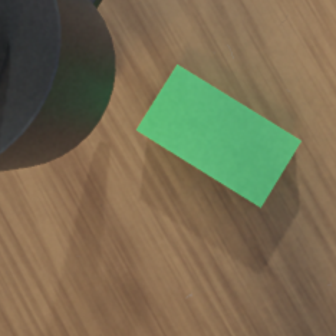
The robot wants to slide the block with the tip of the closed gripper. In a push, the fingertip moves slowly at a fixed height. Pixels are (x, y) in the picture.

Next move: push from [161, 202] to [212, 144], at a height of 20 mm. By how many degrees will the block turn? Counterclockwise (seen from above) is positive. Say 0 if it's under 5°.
0
